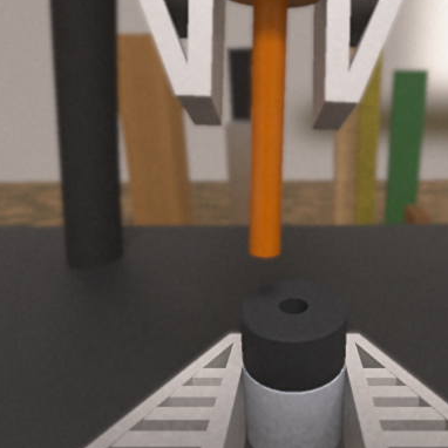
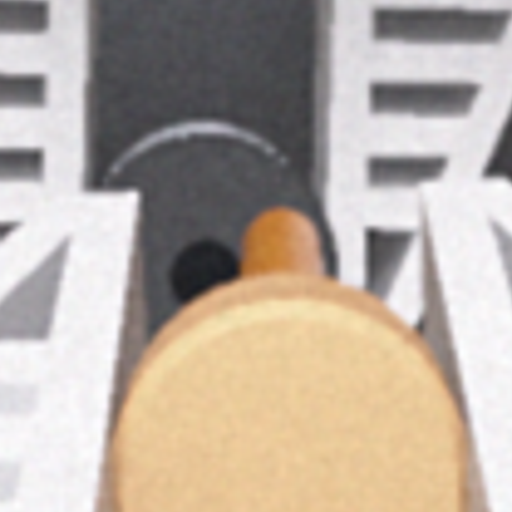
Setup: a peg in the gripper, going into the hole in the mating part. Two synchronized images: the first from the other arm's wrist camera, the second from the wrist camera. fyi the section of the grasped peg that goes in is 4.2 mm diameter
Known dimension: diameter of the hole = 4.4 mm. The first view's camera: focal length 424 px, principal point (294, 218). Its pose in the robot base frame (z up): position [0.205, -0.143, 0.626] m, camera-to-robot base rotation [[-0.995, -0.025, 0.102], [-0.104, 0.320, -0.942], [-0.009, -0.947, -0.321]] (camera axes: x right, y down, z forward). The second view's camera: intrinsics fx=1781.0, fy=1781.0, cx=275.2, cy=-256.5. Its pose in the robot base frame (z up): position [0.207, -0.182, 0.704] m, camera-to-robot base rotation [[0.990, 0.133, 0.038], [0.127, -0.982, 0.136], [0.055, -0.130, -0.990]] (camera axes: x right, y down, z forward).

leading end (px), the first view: (264, 252)
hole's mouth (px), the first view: (293, 306)
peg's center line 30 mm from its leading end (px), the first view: (270, 15)
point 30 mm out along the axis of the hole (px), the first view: (291, 103)
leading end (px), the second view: (281, 248)
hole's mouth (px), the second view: (206, 276)
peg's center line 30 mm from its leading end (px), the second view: (287, 425)
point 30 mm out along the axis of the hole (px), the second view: (217, 360)
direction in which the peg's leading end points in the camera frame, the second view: [-0.01, 0.05, 1.00]
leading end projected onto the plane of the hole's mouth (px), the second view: (271, 229)
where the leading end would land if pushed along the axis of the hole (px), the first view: (266, 316)
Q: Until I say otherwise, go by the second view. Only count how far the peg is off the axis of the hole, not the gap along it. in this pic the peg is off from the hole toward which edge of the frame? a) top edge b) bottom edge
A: a
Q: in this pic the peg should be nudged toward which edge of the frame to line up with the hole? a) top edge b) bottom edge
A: b
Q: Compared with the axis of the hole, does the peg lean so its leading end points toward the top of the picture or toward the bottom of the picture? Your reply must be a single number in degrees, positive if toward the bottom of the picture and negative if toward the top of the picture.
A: -7
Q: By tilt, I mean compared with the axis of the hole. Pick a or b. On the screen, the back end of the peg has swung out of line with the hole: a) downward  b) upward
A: a
